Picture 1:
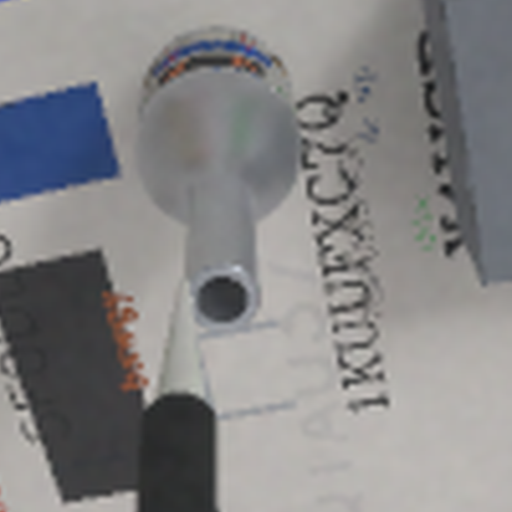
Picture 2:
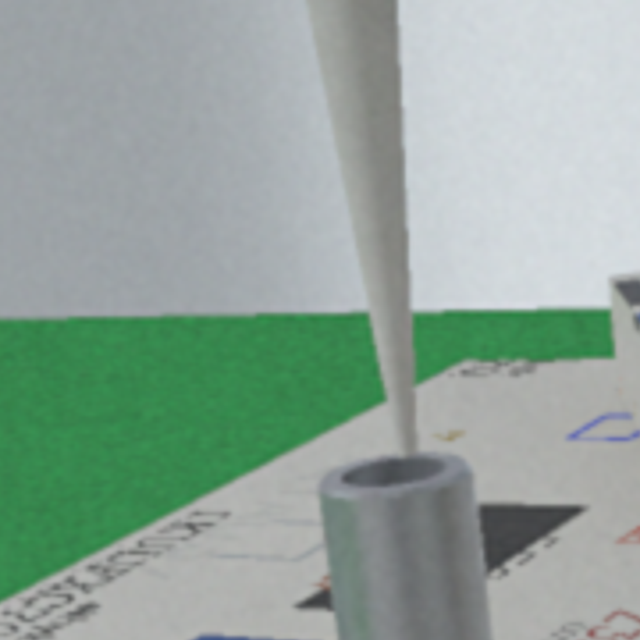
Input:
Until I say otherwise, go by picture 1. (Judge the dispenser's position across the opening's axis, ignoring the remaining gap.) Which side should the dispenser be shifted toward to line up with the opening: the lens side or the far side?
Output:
the far side

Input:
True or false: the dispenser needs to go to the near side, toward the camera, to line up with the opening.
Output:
False

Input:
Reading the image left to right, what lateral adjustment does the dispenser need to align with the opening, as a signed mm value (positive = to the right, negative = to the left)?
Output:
+5.8 mm
